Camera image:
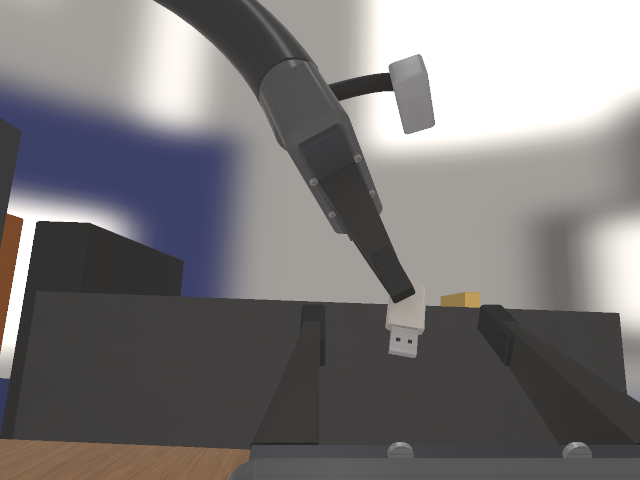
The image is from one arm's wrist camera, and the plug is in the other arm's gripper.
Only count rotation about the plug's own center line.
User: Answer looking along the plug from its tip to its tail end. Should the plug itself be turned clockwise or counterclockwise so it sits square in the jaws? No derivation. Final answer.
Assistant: counterclockwise
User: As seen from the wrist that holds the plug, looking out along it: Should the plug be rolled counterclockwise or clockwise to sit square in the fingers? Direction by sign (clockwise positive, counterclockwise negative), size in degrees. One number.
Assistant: 17
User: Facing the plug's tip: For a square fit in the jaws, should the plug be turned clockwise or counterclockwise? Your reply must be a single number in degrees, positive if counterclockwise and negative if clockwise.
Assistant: 17
